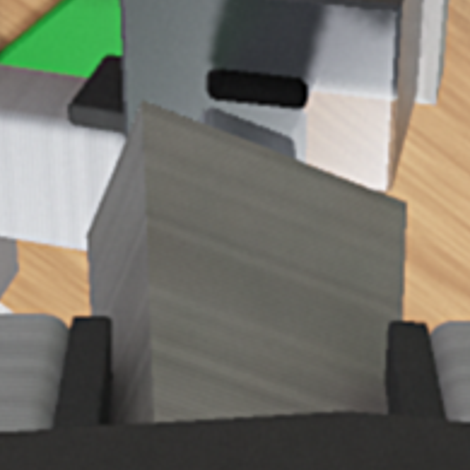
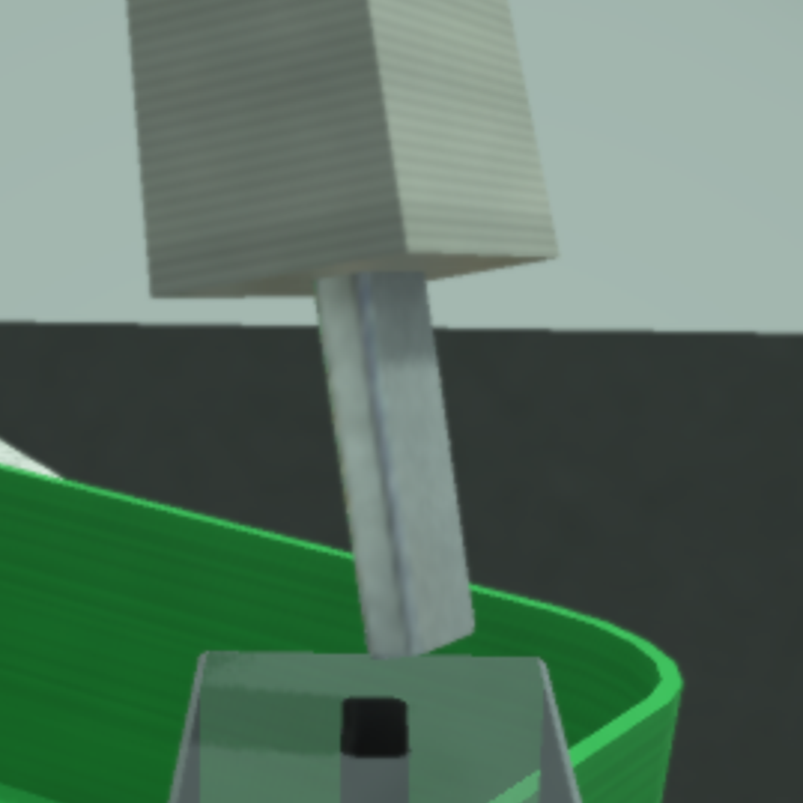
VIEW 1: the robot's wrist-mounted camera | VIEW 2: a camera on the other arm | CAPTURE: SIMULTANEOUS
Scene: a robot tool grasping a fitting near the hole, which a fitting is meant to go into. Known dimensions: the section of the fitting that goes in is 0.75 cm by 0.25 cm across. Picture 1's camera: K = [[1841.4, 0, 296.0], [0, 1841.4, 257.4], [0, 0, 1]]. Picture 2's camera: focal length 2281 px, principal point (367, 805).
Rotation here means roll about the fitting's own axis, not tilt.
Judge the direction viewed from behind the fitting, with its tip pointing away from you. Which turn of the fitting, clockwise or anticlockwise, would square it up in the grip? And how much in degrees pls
anticlockwise, 21.2°

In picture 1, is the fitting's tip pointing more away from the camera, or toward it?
away
